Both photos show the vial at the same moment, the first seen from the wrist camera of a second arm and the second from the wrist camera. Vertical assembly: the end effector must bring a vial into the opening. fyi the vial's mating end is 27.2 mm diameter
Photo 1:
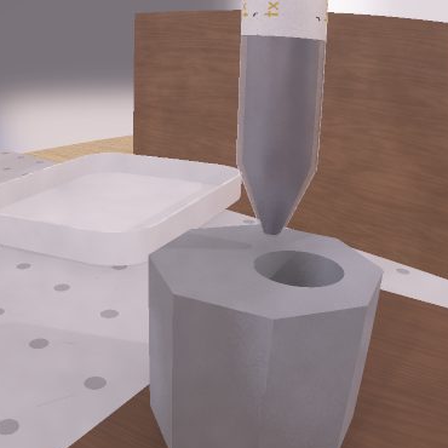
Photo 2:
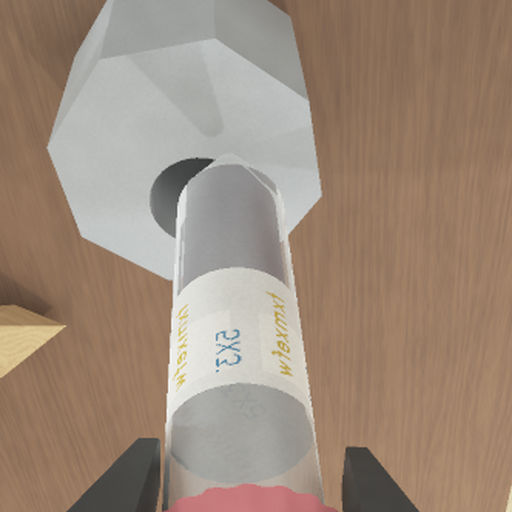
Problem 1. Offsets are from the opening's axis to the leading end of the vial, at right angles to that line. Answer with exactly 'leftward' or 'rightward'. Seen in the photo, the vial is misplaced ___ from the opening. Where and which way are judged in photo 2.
rightward
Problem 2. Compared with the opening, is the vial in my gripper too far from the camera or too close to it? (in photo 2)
It's too close to the camera.
